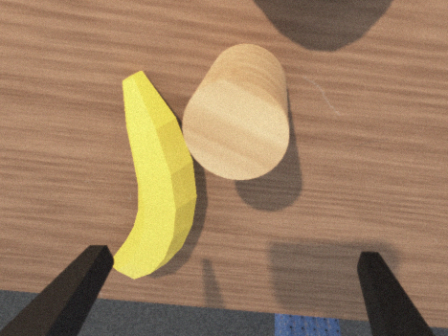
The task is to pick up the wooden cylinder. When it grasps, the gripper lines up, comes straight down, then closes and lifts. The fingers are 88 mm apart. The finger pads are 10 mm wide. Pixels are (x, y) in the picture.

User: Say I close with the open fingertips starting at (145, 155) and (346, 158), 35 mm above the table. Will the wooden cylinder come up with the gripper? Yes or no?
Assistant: No
